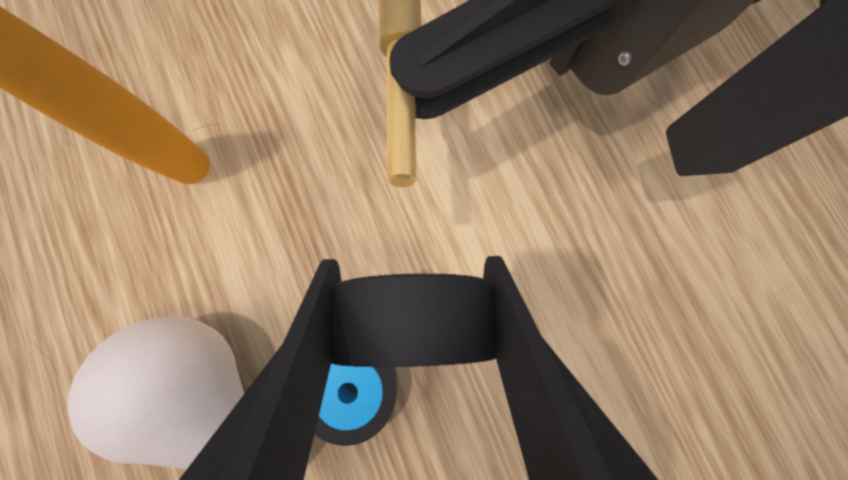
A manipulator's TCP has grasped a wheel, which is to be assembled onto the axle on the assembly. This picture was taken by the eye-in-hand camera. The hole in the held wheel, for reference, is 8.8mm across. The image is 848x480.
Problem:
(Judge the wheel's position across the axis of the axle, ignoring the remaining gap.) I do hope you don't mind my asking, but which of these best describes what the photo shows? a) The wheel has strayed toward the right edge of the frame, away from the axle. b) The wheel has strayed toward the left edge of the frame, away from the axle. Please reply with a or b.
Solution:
a
